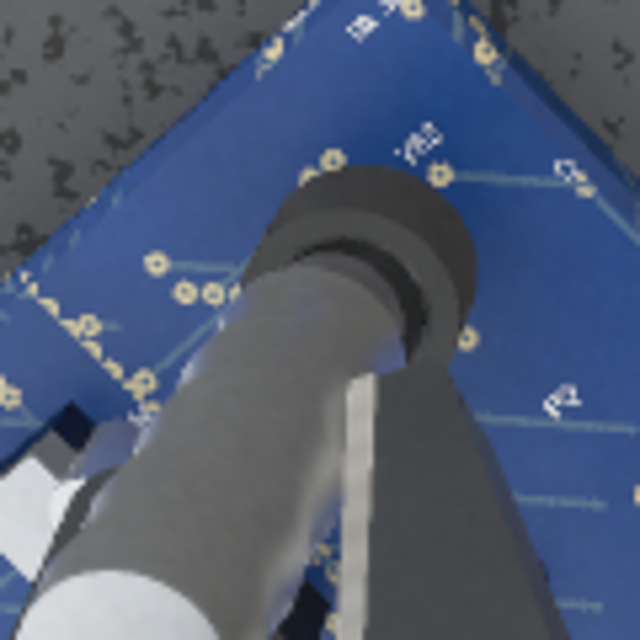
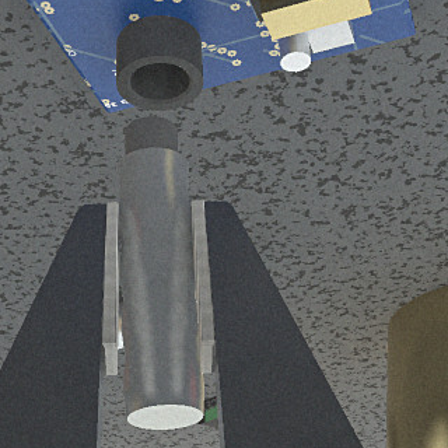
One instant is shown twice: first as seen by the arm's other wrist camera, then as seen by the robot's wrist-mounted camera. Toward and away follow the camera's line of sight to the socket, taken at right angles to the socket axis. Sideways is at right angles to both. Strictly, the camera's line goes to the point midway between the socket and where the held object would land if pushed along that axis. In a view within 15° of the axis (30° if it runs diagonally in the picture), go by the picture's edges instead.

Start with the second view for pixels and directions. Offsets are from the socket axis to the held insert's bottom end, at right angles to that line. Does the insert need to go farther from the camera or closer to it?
Closer to the camera, by 2 mm.
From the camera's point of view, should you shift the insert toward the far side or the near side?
The near side
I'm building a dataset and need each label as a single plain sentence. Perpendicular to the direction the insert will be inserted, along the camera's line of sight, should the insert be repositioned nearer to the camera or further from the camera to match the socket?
It should be repositioned nearer to the camera.
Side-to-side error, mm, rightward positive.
-1 mm
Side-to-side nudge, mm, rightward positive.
1 mm
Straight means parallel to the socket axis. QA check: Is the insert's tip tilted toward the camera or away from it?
The tip is tilted 2° toward the camera.
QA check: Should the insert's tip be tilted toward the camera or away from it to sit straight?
The tip should be tilted 2° away from the camera.
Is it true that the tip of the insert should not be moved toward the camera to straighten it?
Yes
